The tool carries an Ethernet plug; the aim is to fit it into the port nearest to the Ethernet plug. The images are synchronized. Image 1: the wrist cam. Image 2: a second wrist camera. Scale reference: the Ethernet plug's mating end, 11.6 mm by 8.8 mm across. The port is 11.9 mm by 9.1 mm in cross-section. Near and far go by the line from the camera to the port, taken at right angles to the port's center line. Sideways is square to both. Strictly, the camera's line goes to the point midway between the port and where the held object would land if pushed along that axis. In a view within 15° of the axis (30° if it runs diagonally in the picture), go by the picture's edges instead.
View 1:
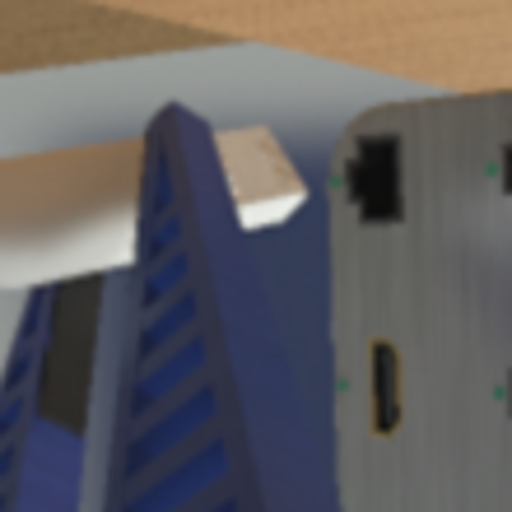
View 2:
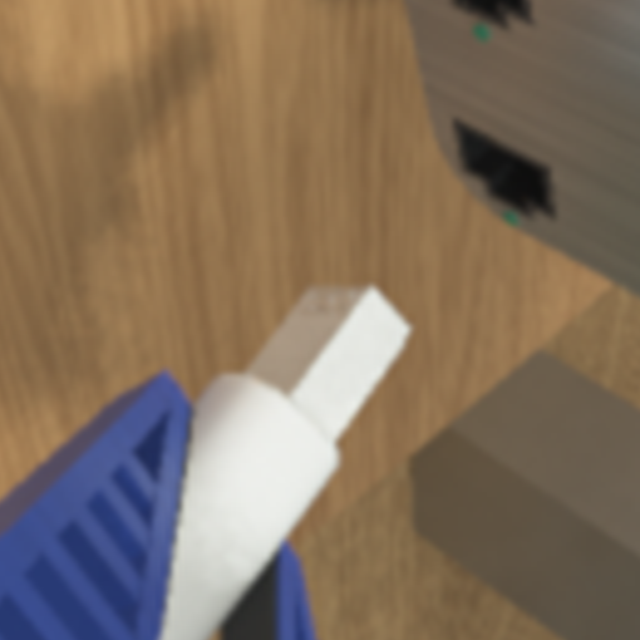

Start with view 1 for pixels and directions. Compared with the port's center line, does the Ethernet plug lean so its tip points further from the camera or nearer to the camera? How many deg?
2 degrees nearer
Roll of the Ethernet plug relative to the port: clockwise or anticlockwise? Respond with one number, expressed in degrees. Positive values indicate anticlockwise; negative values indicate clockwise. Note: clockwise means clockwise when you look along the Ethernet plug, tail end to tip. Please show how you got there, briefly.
Across its tip, its midline runs from (254, 139) to (296, 205)
Matched to the port, that would run from (269, 131) to (280, 213)
So it's rolled about 33° anticlockwise
So: 33
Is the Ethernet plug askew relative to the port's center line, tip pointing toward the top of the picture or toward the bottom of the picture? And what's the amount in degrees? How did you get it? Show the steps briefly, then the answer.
Tip at (275, 172)
30 mm back along its center line: (107, 204)
If it were straight, that would be at (111, 167)
The difference has a component of 38.1 px toward the bottom of the picture
At about 8.08 px/mm, that's 38.1 / 8.08 = 4.7 mm
Its tail end leans asin(4.7 / 30) = 9° that way, so its tip points toward the top of the picture
So: 9 degrees up
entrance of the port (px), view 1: (379, 179)
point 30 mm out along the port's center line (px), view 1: (245, 175)
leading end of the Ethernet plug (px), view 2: (359, 307)
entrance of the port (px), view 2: (504, 169)
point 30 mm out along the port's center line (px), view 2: (321, 349)
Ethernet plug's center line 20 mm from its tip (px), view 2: (249, 455)
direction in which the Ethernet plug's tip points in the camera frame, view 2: [0.59, -0.71, 0.38]
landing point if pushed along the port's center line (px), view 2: (500, 168)
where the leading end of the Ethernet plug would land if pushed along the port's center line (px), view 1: (378, 175)
